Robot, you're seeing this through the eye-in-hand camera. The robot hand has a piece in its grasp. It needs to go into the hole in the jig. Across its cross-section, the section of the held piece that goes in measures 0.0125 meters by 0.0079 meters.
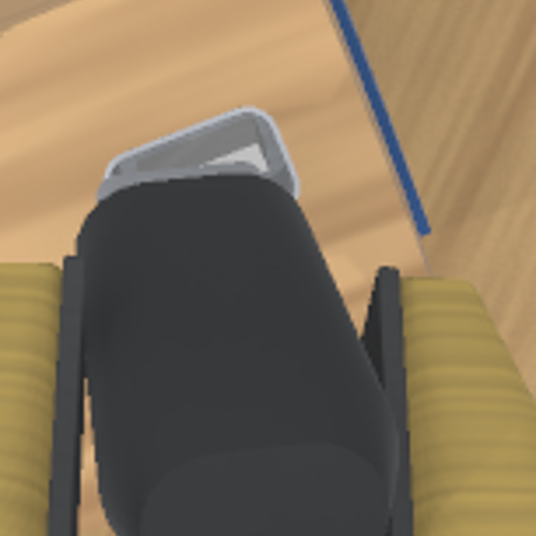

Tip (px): [182, 216]
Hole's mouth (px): [202, 184]
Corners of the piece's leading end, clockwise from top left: [93, 176], [262, 157], [269, 256], [104, 274]
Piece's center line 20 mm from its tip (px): [212, 329]
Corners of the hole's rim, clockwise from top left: [100, 167], [262, 104], [302, 201], [144, 261]
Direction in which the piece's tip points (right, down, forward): [-0.10, -0.42, 0.90]
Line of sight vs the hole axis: 21°
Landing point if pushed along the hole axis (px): [182, 201]
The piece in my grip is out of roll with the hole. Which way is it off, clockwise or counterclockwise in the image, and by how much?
Clockwise, by 18°.
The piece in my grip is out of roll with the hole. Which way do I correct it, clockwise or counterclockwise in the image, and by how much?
Counterclockwise, by 18°.
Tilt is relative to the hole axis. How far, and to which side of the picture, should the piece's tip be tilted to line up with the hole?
5° to the right
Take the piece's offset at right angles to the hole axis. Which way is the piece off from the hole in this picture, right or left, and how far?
Left, 2 mm
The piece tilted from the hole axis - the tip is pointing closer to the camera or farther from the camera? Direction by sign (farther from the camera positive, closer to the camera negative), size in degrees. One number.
1
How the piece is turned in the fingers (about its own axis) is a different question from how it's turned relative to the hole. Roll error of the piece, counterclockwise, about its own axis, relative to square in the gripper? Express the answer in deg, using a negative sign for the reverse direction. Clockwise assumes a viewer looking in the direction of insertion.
7
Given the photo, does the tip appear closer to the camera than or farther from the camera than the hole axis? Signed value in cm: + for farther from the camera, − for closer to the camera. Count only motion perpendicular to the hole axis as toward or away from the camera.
0.1
